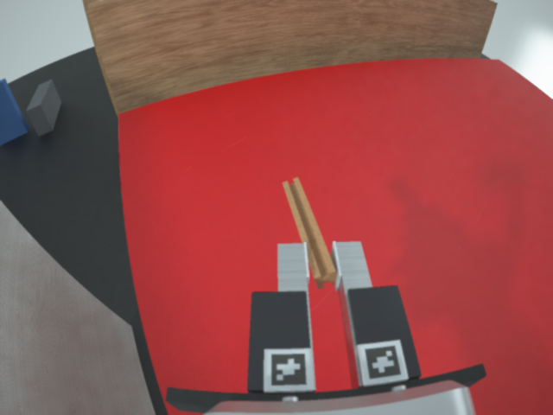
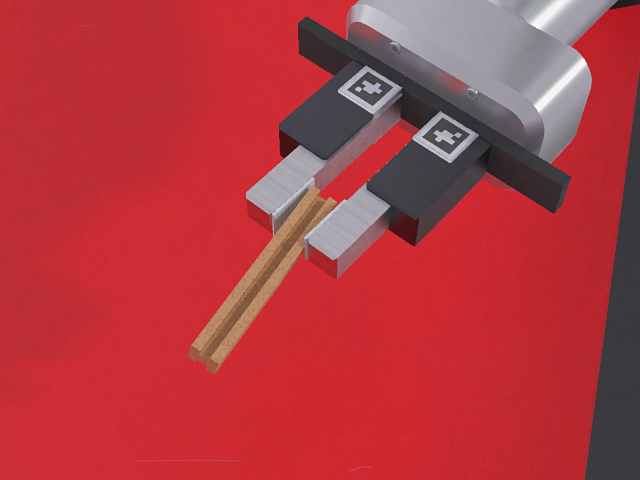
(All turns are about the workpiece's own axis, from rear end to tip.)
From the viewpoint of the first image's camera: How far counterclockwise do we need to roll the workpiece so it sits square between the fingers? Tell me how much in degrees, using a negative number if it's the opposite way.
-16
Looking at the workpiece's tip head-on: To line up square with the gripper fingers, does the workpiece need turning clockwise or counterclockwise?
Counterclockwise
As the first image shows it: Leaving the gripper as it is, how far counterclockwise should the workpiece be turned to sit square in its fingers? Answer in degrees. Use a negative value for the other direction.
-16
